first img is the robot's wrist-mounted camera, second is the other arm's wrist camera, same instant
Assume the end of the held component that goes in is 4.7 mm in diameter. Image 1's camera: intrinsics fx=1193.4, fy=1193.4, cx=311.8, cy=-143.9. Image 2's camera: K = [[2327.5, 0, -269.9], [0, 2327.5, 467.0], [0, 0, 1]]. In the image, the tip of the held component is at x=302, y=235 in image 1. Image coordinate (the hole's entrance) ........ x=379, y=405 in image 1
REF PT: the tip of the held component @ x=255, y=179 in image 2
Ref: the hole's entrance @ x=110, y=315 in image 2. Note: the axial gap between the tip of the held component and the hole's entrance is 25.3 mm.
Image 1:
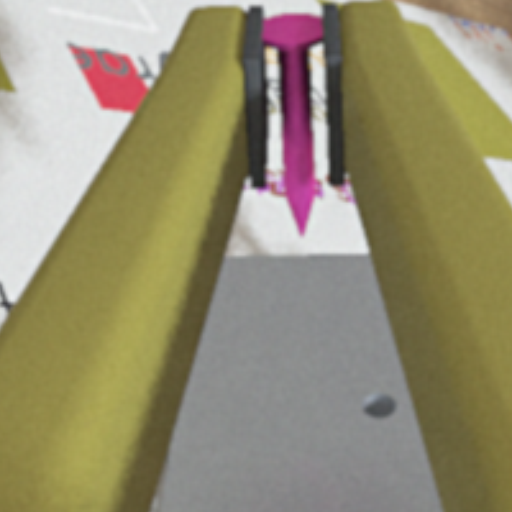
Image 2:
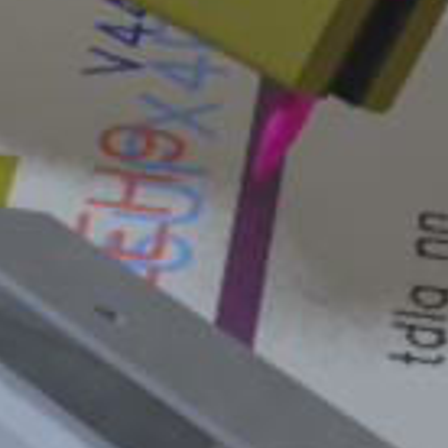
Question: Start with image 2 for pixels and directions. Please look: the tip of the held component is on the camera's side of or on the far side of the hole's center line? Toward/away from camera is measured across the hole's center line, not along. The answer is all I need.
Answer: Far side
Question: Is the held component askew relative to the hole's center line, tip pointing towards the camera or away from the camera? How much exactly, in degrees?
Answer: 0°
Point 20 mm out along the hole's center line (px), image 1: x=376, y=286
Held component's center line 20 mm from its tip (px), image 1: x=296, y=108
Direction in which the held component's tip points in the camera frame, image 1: [0.04, 0.96, 0.28]
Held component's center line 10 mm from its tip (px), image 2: x=289, y=115
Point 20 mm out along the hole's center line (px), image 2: x=175, y=190
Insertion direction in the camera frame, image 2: [-0.40, 0.84, 0.36]
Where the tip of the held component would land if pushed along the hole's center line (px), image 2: x=171, y=334
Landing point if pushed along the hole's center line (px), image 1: x=309, y=384
